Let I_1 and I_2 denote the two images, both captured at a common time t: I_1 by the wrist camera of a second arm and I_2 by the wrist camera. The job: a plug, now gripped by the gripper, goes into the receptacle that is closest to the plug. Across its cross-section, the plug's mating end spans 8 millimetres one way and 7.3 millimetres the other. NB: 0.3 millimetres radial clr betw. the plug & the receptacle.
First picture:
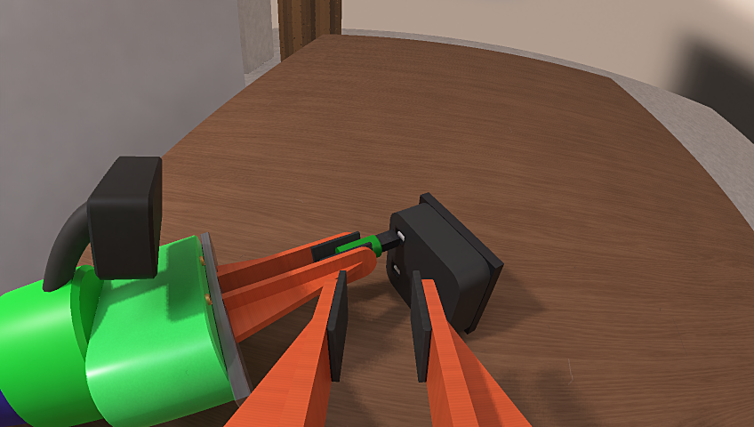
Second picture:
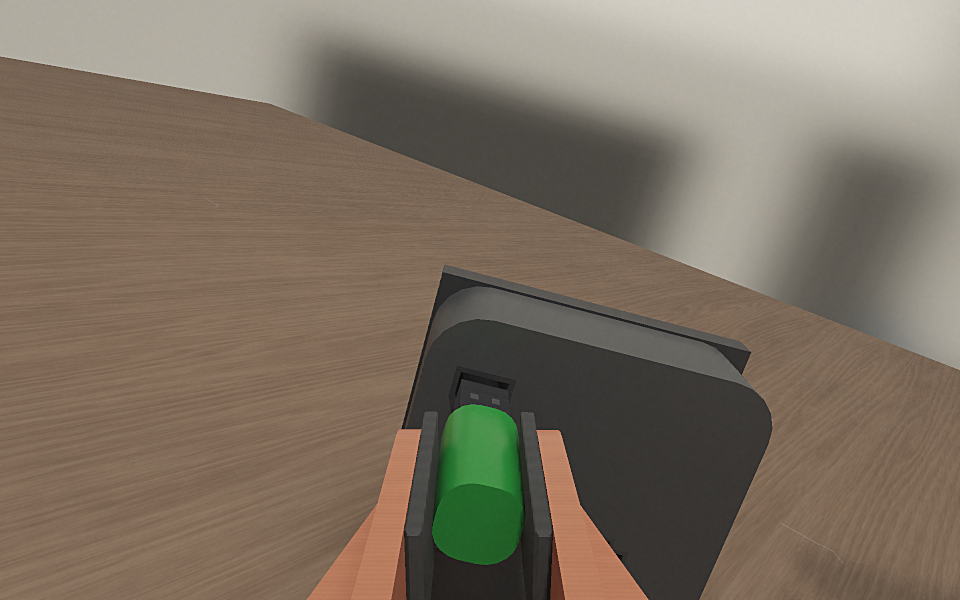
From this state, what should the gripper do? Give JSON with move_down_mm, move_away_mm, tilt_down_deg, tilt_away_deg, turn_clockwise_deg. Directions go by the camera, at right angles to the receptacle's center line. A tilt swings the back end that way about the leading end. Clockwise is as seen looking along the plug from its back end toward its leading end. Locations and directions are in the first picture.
{"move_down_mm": 0.0, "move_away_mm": 0.0, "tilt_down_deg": 0, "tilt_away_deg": 0, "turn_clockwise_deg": 0}
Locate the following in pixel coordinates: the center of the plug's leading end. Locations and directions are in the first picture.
[396, 238]
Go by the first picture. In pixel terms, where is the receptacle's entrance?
[399, 237]
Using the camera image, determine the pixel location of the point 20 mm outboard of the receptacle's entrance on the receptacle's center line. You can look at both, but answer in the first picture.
[367, 249]
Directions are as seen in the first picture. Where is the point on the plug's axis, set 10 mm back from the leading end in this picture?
[380, 244]
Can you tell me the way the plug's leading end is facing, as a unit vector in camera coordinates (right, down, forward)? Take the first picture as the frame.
[0.87, -0.29, 0.40]
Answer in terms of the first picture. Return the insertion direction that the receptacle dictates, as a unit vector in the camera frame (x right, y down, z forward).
[0.87, -0.29, 0.40]
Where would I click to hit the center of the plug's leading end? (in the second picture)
[479, 403]
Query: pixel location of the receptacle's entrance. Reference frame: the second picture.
[479, 398]
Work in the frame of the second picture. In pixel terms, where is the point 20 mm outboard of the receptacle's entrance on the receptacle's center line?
[479, 458]
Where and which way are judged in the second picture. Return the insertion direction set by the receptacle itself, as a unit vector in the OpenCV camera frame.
[0.01, -0.30, 0.95]
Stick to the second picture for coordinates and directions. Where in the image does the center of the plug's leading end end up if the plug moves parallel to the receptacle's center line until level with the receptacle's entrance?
[479, 397]
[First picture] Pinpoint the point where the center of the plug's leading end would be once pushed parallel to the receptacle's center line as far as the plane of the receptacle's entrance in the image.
[399, 237]
